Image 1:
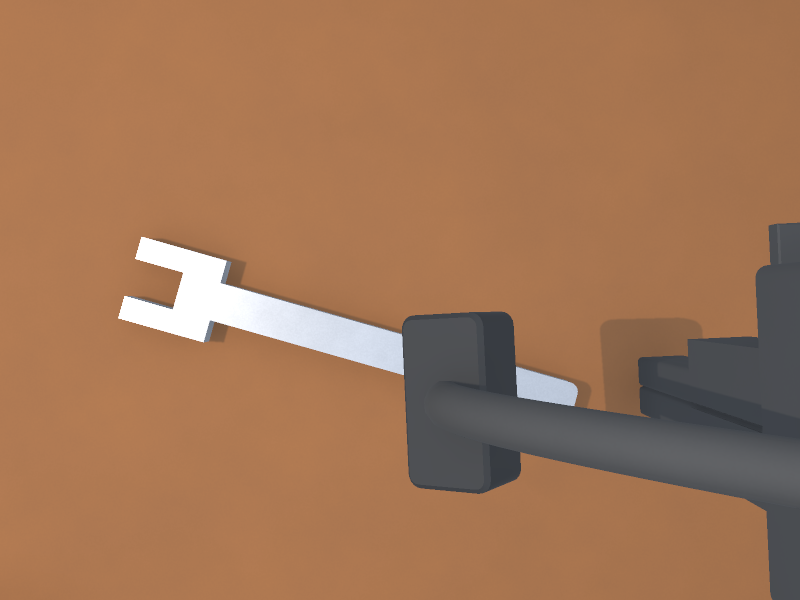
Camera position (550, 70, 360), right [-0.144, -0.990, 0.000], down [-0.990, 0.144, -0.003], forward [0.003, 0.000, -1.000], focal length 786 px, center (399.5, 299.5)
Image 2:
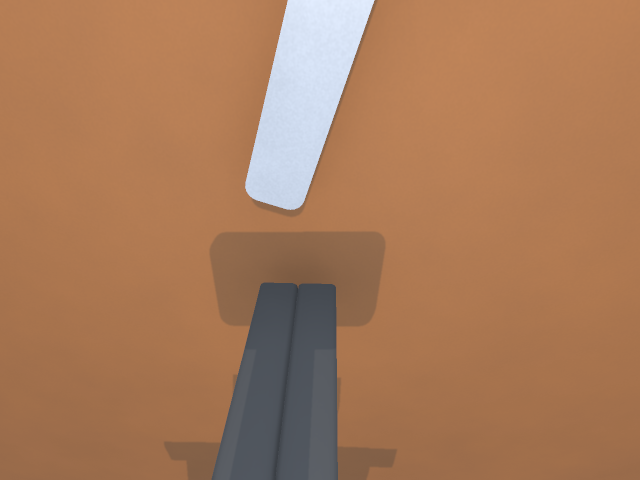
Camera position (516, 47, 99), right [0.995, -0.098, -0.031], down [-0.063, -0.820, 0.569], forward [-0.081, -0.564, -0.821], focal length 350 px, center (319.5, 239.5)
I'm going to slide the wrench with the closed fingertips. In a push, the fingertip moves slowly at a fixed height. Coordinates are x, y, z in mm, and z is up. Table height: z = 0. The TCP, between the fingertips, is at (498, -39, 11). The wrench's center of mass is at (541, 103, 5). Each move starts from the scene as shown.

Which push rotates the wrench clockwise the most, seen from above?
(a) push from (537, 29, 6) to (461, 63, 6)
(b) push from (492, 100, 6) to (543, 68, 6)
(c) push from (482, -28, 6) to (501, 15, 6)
(a)
